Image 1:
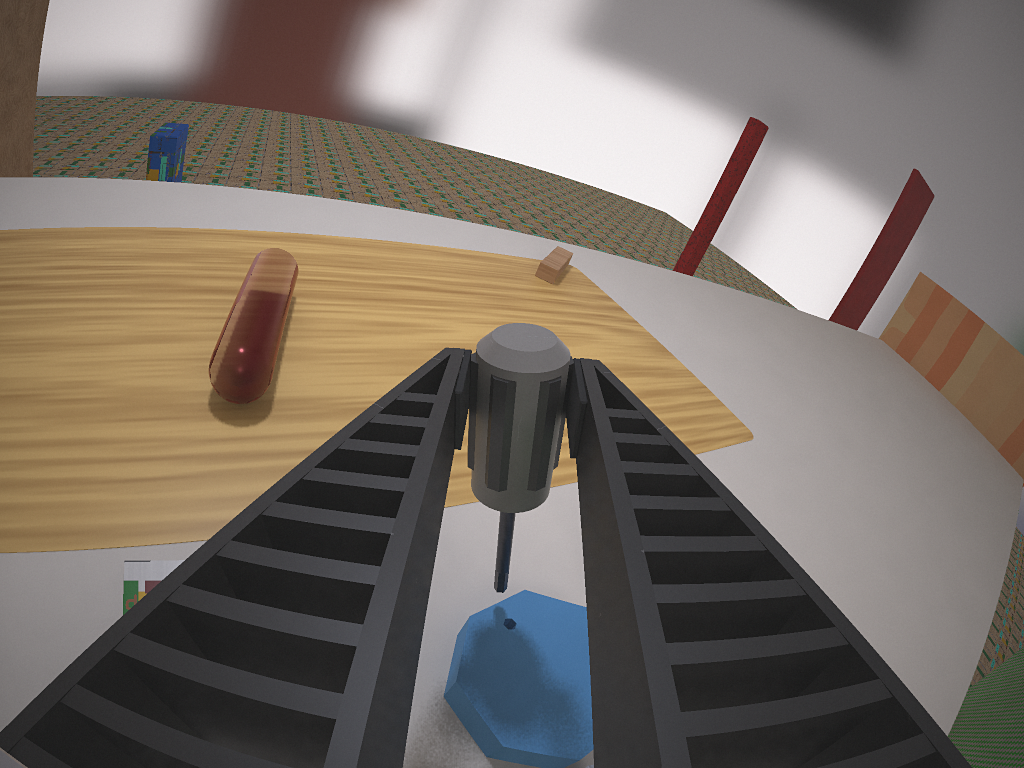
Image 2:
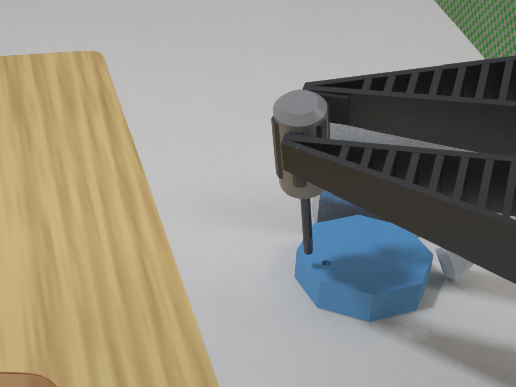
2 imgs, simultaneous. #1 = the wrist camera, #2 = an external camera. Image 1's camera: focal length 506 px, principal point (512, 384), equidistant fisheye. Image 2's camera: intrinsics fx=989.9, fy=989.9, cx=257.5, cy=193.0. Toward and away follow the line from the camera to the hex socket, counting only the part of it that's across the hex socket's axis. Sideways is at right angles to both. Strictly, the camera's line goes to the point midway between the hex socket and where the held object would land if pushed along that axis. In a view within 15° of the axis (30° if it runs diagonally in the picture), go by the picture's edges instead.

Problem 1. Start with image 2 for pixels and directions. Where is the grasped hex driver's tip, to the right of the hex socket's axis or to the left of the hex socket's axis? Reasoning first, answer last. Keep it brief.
Tip at (308, 251), hex socket at (326, 262)
Gap along the axis ≈ 8.1 mm
Pushed straight in, it lands at (307, 267)
Its miss has a component of 18.9 px left
Scale that way ≈ 2.4 px/mm
Offset = 18.9 / 2.4 = 7.9 mm
Answer: Left

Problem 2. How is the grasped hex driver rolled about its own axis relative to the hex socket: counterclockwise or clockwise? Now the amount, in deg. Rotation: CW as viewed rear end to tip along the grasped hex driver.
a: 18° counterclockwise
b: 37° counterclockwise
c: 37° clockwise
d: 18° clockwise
d

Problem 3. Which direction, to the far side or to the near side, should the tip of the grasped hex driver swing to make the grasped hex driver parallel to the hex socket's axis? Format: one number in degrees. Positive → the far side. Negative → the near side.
-16

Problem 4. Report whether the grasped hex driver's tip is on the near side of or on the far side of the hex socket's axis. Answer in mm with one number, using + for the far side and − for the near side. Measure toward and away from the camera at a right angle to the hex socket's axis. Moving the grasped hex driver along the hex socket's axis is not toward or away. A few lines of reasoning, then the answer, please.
Image 2: tip at (308, 251), hex socket at (326, 262)
Image 1: tip at (500, 588), hex socket at (510, 624)
Let g be the gap along the axis, d the offset away from image 2's camera, and s the offset to the right in image 2
s ≈ -7.9 mm
In image 2 it looks 3.6 mm out along the axis: 0.81 g + 0.58 d + 0.01 s = 3.6
In image 1 it looks -9.0 mm across the axis (right is positive): 0.76 d + 0.65 s = -9.0
Solving: g = 8.2 mm, d = -5.1 mm
Answer: -5.1

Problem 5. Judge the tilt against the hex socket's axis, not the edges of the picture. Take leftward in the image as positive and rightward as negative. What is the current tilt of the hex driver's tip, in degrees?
-6°

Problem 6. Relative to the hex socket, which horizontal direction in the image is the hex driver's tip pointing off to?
Right
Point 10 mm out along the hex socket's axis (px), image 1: (522, 609)
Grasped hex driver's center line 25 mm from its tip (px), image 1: (505, 533)
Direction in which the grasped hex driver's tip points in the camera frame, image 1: [-0.07, 0.86, 0.51]
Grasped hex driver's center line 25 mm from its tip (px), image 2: (306, 211)
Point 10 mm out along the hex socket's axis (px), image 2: (328, 243)
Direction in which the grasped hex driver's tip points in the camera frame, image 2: [0.08, 0.68, 0.73]
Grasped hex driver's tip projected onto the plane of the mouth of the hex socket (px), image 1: (491, 601)

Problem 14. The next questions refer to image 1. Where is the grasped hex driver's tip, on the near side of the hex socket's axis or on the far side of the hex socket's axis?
Far side

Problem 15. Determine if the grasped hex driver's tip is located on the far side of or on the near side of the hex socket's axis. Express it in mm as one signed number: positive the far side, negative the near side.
3.2
